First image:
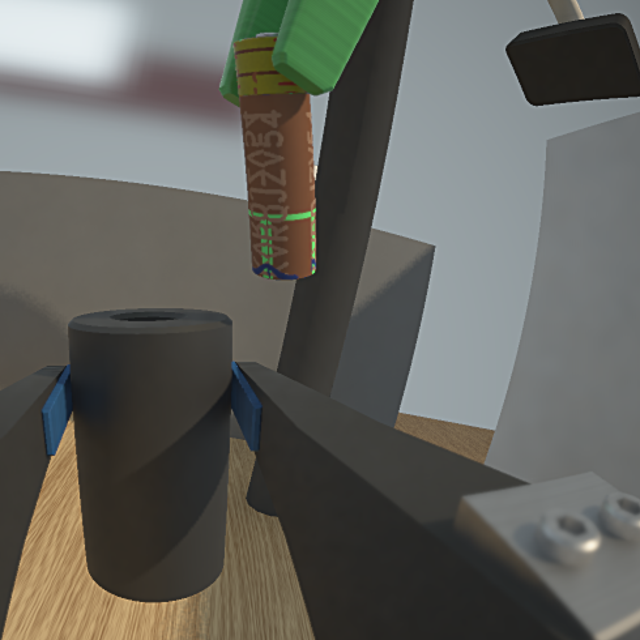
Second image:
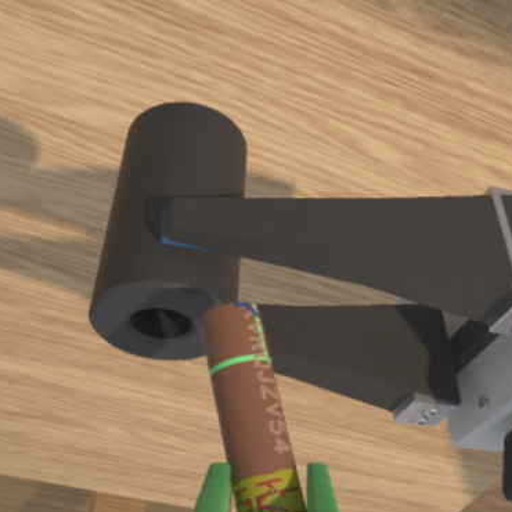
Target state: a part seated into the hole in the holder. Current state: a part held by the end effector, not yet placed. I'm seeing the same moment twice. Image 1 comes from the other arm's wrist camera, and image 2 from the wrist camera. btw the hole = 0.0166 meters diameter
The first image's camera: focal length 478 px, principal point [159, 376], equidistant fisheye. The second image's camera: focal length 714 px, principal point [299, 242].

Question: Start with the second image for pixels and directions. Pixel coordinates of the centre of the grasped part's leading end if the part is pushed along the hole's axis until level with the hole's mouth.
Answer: [231, 274]
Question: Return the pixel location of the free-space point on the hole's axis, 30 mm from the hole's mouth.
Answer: [146, 431]
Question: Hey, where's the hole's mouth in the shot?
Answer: [160, 327]
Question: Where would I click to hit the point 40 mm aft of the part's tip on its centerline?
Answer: [266, 485]
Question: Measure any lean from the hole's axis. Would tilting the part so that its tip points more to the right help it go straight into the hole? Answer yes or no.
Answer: yes
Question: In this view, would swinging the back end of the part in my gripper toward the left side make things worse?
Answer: No
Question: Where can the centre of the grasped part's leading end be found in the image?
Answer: [228, 313]
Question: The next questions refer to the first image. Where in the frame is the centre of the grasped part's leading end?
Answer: [283, 270]
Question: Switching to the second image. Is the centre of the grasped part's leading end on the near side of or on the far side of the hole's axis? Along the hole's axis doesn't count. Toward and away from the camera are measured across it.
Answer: near side
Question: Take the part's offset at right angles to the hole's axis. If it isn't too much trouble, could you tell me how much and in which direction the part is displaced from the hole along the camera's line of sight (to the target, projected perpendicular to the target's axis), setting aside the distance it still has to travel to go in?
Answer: 28.0 mm toward the camera
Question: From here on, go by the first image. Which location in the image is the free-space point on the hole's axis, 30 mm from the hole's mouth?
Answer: [146, 193]
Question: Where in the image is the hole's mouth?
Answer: [148, 316]
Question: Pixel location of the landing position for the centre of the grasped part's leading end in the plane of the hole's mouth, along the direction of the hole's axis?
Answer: [282, 321]
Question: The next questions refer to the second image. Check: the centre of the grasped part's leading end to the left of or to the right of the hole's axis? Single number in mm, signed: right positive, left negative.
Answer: 16.6
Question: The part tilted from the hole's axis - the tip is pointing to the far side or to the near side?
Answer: near side
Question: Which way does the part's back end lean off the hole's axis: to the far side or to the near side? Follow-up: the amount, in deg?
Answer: far side, 9.7°
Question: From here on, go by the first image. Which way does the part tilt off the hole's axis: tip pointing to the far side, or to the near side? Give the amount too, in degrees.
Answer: far side, 18.0°
